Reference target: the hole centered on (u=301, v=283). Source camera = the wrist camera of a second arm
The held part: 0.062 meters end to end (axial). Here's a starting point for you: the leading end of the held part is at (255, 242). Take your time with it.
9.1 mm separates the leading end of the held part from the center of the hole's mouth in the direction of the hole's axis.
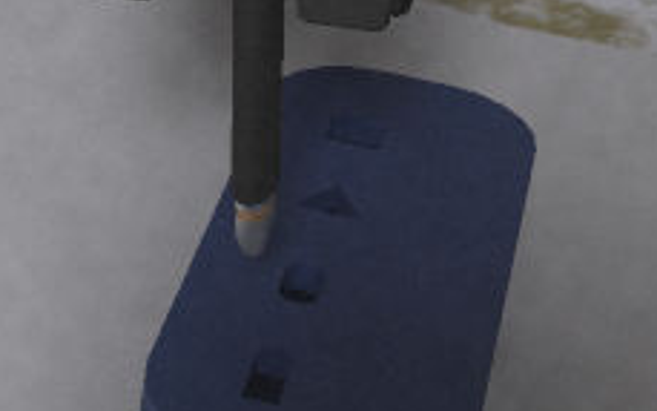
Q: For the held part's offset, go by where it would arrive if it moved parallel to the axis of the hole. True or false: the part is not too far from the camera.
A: True

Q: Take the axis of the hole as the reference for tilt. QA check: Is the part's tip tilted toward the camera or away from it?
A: The tip is tilted 6° away from the camera.

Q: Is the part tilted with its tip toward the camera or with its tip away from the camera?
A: It's tilted 6° with its tip away from the camera.

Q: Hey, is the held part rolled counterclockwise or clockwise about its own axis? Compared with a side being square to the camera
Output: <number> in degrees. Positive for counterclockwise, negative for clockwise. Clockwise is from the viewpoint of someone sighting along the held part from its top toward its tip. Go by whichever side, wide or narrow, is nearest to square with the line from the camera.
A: -11

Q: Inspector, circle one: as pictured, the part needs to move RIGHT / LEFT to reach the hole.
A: Right

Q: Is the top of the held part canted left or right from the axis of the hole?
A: Left

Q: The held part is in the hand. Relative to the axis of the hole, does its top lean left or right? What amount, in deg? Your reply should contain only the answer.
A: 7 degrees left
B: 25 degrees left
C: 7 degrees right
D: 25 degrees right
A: A
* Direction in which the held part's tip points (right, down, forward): [0.07, 0.79, 0.61]
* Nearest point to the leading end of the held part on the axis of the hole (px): (316, 211)
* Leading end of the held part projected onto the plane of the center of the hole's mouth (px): (241, 315)
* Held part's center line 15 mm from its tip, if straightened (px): (277, 114)
